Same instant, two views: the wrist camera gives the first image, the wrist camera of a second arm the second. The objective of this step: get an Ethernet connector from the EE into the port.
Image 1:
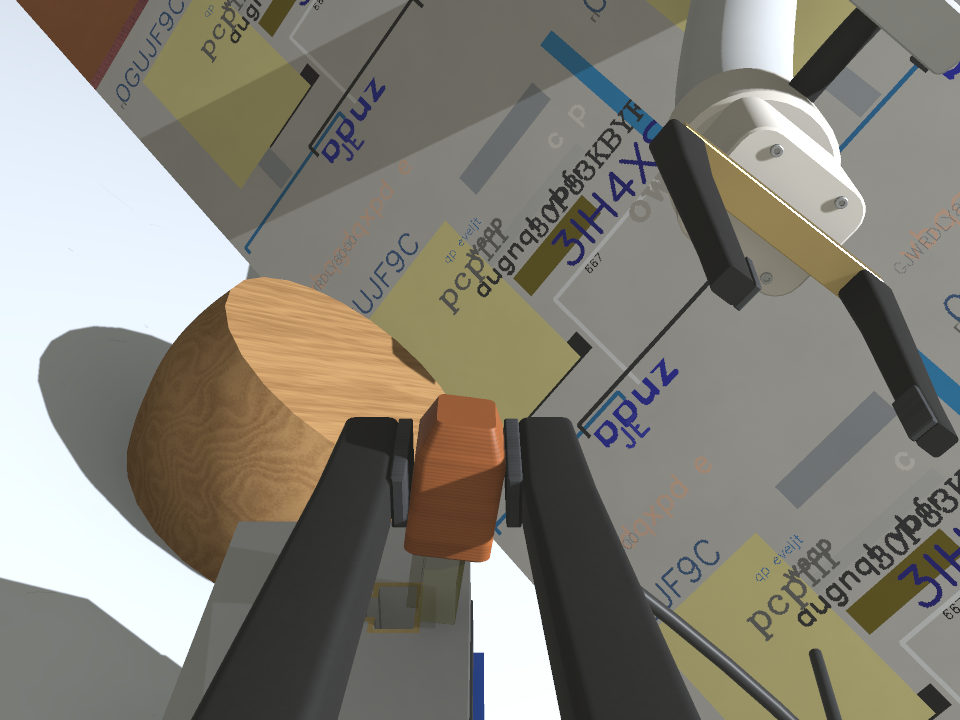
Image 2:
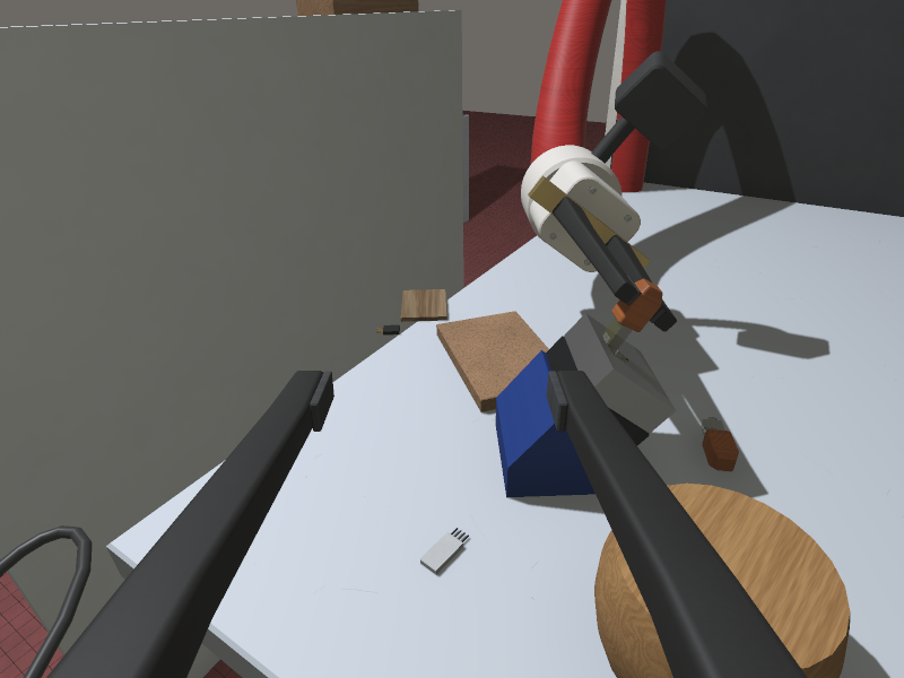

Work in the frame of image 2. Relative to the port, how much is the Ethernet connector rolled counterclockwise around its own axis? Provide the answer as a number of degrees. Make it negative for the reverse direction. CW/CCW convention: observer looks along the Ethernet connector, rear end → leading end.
0

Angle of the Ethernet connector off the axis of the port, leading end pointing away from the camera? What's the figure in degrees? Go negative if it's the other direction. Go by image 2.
4

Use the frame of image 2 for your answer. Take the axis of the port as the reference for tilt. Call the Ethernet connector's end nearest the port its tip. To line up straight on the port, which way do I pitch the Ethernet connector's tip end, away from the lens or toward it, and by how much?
Toward the lens, 4°

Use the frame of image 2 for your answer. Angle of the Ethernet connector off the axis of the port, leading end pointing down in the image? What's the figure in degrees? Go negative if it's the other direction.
7

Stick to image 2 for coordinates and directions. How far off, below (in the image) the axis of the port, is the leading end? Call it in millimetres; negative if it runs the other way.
-6.7

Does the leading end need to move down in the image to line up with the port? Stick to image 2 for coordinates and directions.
yes

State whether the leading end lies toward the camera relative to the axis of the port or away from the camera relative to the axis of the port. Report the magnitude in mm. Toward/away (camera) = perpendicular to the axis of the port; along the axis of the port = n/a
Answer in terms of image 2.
toward, 3.4 mm

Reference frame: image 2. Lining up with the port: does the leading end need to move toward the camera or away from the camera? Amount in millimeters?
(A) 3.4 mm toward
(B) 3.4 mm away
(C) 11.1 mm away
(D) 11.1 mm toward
B
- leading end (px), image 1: x=437, y=602
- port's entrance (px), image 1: x=396, y=607
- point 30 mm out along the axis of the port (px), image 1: x=389, y=464
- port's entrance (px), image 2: x=616, y=352
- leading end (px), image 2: x=608, y=342
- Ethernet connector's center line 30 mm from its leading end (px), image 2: x=642, y=300
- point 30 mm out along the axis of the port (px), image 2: x=655, y=314
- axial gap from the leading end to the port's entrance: 1.8 mm
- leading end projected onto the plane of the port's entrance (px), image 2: x=606, y=345
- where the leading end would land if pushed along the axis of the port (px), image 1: x=437, y=610

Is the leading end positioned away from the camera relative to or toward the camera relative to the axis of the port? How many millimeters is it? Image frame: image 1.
toward, 1.5 mm

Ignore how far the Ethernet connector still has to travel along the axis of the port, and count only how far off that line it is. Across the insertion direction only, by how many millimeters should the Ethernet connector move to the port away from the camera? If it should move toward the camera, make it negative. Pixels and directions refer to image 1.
+1.5 mm
